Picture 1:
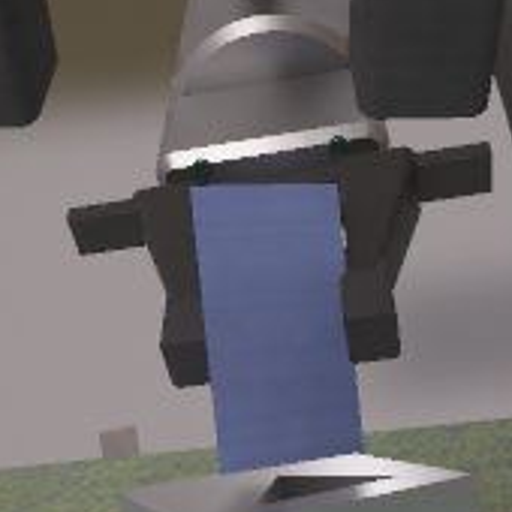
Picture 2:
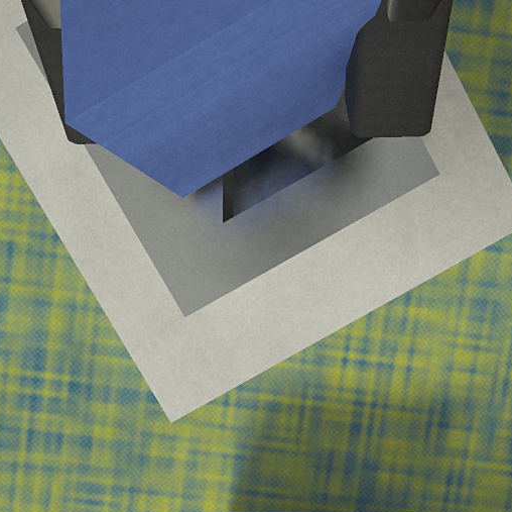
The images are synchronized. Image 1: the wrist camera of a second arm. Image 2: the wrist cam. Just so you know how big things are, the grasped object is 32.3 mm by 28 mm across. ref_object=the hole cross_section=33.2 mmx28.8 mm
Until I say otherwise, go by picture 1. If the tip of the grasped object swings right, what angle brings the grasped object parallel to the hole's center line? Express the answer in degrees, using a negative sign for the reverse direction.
2

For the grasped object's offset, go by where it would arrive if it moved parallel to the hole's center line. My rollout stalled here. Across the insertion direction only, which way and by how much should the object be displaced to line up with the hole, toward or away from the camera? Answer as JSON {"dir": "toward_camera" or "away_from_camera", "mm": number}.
{"dir": "toward_camera", "mm": 5.0}

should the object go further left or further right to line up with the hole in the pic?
further right

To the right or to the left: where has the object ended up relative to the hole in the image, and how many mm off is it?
To the left, 6.6 mm

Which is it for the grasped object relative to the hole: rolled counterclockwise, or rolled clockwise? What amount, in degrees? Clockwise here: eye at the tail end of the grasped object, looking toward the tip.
2° counterclockwise

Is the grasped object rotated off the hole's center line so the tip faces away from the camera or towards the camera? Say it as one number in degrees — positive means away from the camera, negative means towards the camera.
-1

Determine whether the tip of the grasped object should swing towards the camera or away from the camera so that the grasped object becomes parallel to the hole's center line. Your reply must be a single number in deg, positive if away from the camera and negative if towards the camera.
1

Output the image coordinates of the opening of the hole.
(311, 485)

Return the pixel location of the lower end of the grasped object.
(276, 460)

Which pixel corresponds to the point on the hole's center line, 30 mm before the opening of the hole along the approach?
(293, 342)

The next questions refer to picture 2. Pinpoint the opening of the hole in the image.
(273, 136)

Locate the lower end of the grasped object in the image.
(232, 107)

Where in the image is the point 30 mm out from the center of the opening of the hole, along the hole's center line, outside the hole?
(268, 94)

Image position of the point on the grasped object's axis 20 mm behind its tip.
(222, 69)

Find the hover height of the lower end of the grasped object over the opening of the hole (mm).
5.4

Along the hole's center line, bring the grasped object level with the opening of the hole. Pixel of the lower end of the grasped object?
(235, 114)

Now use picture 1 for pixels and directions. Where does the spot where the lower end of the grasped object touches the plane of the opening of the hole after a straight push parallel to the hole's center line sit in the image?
(280, 485)

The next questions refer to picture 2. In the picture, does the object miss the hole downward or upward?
It misses upward in the picture.

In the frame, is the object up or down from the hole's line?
It's up from the line in the frame.
